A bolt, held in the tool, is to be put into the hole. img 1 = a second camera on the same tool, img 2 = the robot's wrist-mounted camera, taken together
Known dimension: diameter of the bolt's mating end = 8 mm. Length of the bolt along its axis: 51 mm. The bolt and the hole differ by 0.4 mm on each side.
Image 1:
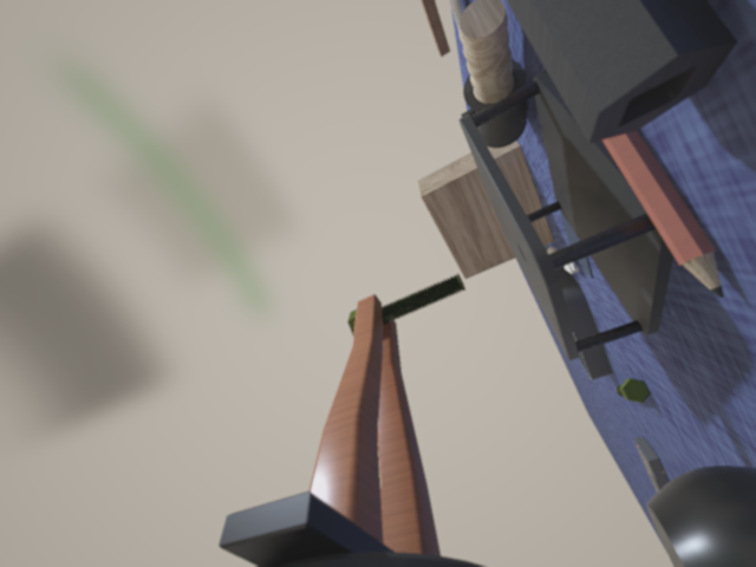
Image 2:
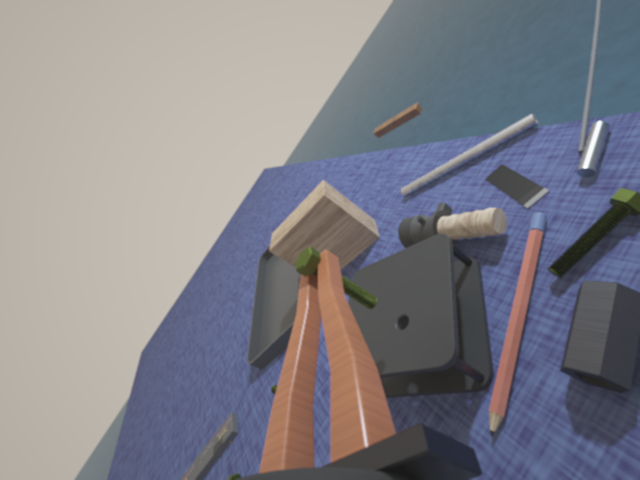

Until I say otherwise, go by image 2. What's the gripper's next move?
It's lined up and straight, so push it straight in.
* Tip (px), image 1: [462, 281]
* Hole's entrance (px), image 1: [523, 255]
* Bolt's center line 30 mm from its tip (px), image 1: [395, 309]
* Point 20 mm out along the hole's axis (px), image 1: [473, 276]
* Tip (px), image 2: [372, 303]
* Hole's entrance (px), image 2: [402, 322]
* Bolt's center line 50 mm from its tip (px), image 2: [302, 258]
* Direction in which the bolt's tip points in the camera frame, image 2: [0.76, 0.52, 0.39]
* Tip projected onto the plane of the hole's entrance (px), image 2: [402, 322]
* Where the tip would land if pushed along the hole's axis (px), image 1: [523, 255]
